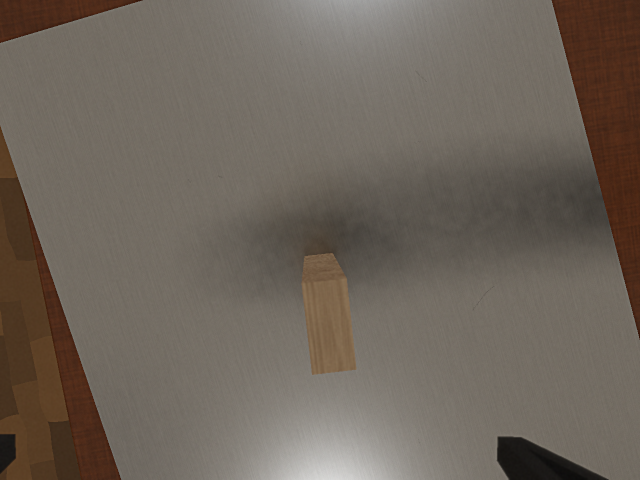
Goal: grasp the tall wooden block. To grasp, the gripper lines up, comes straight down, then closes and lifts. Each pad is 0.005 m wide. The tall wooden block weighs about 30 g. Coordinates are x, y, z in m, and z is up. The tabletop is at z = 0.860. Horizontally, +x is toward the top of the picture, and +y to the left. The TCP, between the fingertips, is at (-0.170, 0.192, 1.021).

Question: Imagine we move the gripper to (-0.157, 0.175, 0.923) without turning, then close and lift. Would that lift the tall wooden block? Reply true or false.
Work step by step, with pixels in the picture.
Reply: Open fingertips: (199, 298) and (446, 301)
Their height above the table: 0.063 m
Way in: clear.
The fingers overlap it by 0.036 m from their tips.
Width at the pads: 0.016 m
Once gripped, the pads press on it head-on.
Weight: about 30 g
Center of mass: (324, 300), 0.003 m horizontally from the middle of where it's gripped
The pads can hold that.
Answer: true

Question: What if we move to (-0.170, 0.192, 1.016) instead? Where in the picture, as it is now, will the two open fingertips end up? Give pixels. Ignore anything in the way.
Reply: (28, 435) and (489, 438)

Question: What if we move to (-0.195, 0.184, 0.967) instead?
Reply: (145, 437) and (457, 438)
